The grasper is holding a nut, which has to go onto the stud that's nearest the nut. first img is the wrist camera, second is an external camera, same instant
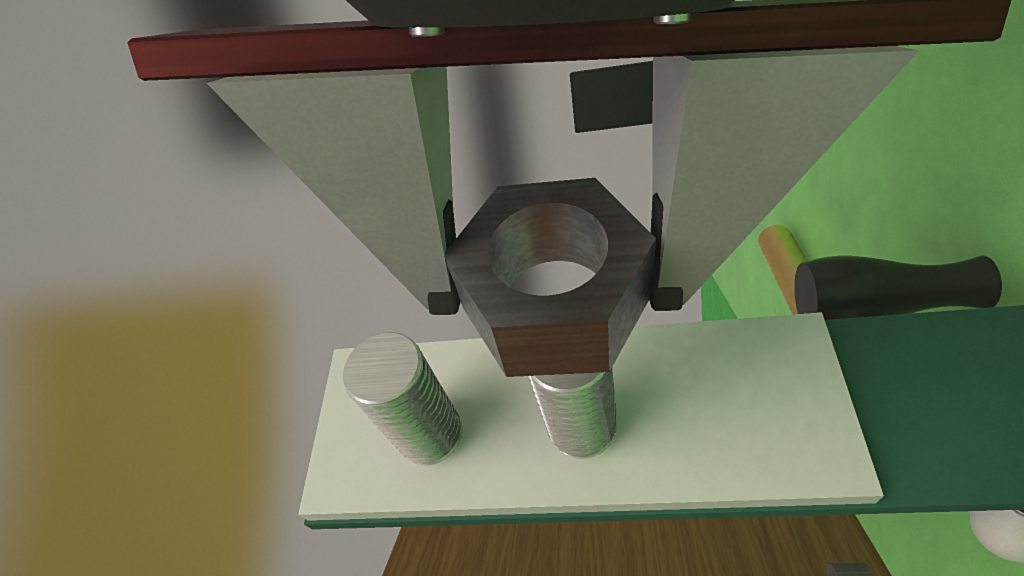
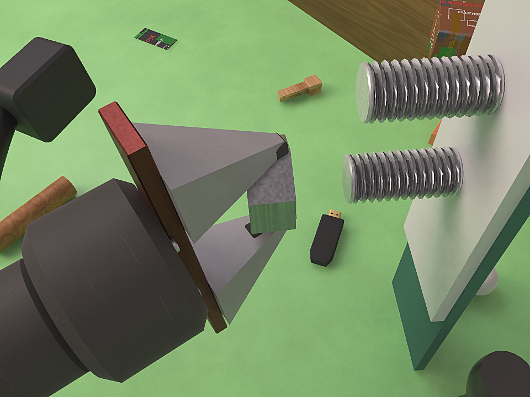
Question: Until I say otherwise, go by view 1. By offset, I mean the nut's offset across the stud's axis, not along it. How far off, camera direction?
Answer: 1 mm too close to the camera.

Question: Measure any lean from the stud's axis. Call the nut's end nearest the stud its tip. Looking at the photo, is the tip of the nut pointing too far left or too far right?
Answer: It's pointing too far left.

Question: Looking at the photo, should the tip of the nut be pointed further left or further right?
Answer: It should be pointed further right.
